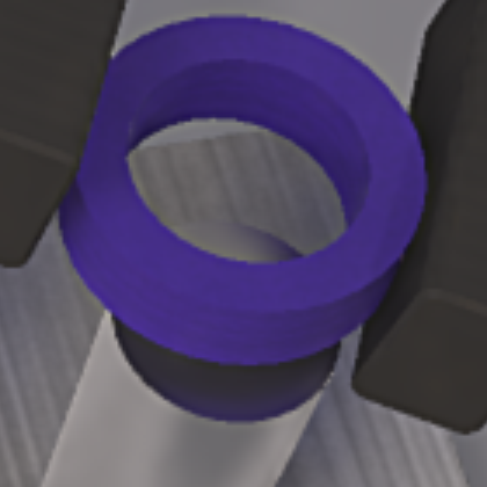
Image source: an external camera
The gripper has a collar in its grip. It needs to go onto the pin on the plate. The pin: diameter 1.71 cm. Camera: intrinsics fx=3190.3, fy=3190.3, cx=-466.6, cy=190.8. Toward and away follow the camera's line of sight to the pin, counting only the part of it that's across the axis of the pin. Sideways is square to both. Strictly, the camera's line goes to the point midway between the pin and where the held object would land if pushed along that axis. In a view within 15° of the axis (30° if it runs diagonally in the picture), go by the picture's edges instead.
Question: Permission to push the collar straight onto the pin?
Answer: Not yet. Move the collar 2.9 mm right and 6.6 mm toward the camera. Then push it straight on.
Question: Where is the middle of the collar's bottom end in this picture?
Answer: [227, 217]
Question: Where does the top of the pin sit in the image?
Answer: [226, 319]
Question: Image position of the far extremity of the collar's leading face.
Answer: [281, 89]
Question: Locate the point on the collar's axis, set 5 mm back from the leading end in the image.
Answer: [240, 181]
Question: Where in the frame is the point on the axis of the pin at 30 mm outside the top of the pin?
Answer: [320, 103]
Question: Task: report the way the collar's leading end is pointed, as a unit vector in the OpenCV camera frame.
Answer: [-0.01, 0.53, 0.85]
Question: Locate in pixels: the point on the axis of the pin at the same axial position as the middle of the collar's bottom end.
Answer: [234, 301]
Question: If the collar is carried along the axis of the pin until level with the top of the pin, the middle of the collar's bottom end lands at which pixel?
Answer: [219, 236]
